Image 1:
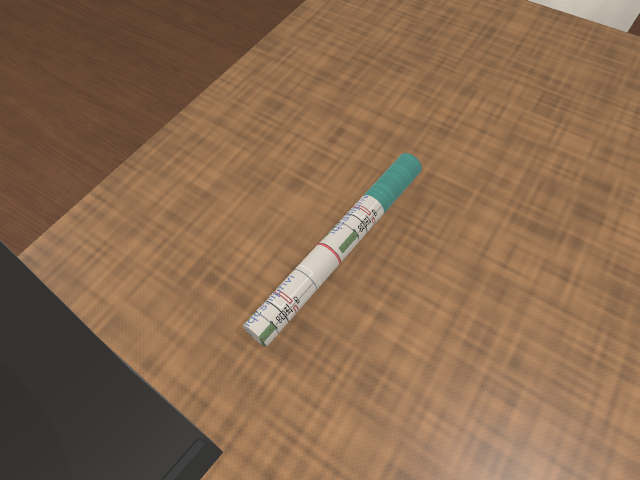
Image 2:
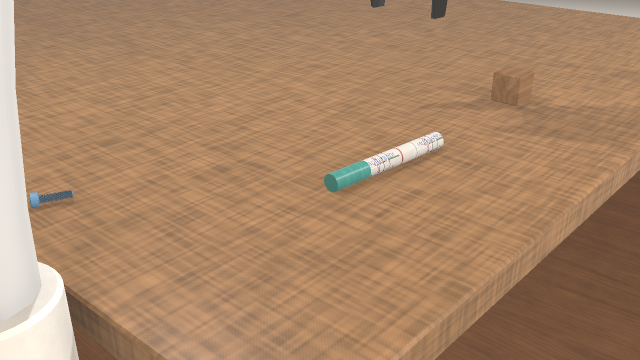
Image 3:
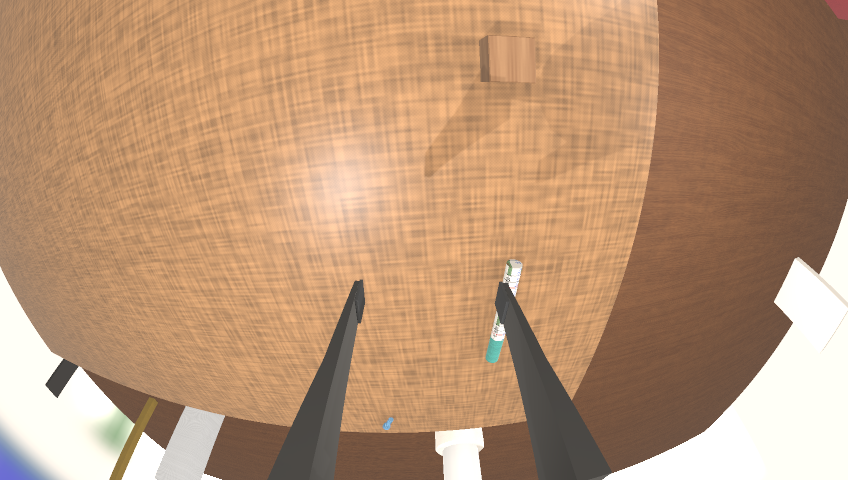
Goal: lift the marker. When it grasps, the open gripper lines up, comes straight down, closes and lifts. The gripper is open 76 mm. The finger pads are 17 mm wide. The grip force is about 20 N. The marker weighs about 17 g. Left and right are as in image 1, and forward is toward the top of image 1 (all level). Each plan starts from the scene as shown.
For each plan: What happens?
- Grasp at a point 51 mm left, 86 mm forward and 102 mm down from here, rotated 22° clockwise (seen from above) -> The fingers miss it, and close on air.
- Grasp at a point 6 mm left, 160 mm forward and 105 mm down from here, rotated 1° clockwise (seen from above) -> It's held firmly, and lifts cleanly.
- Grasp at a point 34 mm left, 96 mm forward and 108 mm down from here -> It's held firmly, and lifts cleanly.
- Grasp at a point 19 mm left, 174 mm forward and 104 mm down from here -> A finger hits the marker on the way in.
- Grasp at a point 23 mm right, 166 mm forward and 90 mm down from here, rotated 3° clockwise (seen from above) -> The fingers miss it, and close on air.
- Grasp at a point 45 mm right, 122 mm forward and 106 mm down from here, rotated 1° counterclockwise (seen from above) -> A finger hits the marker on the way in.
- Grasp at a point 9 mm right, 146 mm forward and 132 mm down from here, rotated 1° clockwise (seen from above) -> A finger hits the table on the way in.
